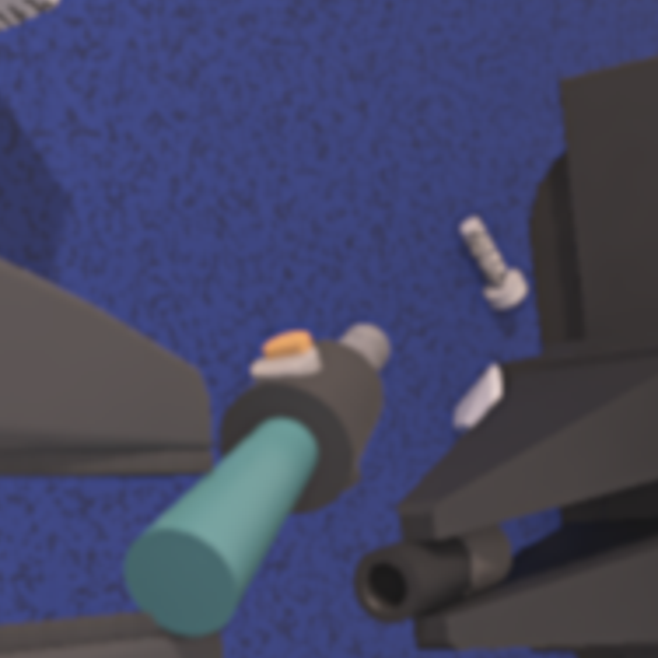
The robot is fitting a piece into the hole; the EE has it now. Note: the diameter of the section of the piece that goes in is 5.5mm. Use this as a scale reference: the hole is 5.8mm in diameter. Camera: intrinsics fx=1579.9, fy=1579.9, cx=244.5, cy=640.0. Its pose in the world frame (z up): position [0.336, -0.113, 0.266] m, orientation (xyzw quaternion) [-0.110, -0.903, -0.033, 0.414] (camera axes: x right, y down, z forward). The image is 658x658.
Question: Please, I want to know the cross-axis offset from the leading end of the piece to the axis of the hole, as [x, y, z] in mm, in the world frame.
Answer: [0.3, 28.3, -5.7]
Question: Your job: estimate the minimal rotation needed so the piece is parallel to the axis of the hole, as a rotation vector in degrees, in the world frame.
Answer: [1, 10, -19]
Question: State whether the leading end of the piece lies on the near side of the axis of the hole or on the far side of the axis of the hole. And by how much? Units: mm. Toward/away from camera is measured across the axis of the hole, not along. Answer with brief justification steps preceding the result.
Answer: Tip at (366,347), hole at (385,586)
Gap along the axis ≈ 4.7 mm
Pushed straight in, it lands at (388,343)
Its miss has a component of 63.5 px to the near side
Scale that way ≈ 7.17 px/mm
Offset = 63.5 / 7.17 = 8.9 mm
Answer: near side, 8.9 mm
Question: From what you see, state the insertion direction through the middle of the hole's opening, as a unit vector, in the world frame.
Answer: [-1.00, 0.00, -0.05]
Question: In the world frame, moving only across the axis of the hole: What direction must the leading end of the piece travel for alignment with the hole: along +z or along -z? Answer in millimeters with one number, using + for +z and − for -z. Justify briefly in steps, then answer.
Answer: Move toward the bottom of the picture ≈ 27.5 mm, along [-0.01, 0.99, 0.11]
Move to the far side ≈ 8.9 mm, along [0.05, 0.11, -0.99]
z: 27.5 × 0.11 + 8.9 × -0.99 = -5.8 mm
Answer: -5.8
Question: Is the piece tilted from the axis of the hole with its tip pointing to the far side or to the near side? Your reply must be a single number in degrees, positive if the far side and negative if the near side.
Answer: 8
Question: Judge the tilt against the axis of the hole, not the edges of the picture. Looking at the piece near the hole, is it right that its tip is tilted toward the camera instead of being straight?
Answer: No
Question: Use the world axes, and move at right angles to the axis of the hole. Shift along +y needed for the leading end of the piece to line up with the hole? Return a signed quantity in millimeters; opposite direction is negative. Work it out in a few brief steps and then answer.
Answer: Move toward the bottom of the picture ≈ 27.5 mm, along [-0.01, 0.99, 0.11]
Move to the far side ≈ 8.9 mm, along [0.05, 0.11, -0.99]
y: 27.5 × 0.99 + 8.9 × 0.11 = 28.2 mm
Answer: 28.2
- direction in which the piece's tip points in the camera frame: [0.36, -0.52, 0.77]
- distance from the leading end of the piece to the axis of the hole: 28.9 mm
